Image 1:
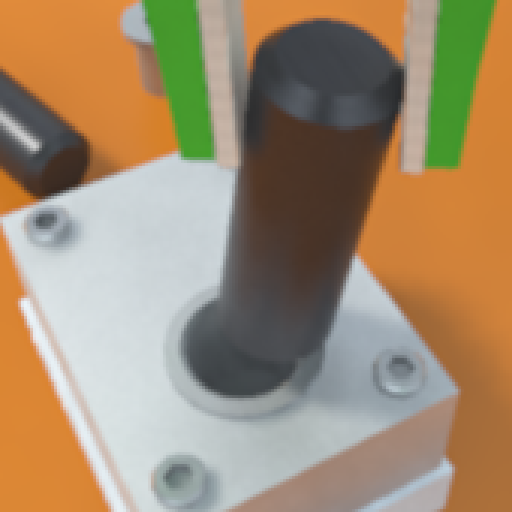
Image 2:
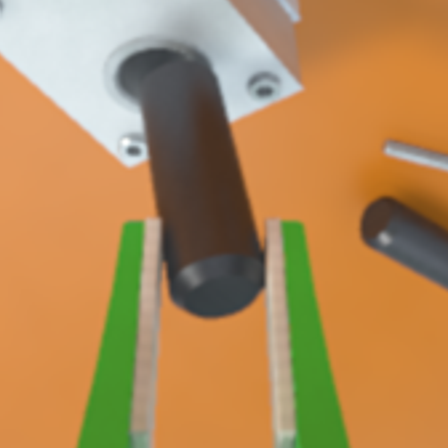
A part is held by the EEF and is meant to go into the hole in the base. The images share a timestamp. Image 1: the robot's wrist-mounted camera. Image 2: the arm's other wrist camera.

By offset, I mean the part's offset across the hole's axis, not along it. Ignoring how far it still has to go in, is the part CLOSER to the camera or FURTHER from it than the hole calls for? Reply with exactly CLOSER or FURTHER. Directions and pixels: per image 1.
FURTHER
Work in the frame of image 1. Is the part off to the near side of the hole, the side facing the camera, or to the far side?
far
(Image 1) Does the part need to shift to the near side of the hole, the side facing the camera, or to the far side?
near
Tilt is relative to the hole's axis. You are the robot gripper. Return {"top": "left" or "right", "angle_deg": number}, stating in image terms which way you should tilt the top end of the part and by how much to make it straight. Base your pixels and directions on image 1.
{"top": "left", "angle_deg": 9}
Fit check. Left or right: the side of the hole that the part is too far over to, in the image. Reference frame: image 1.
Right
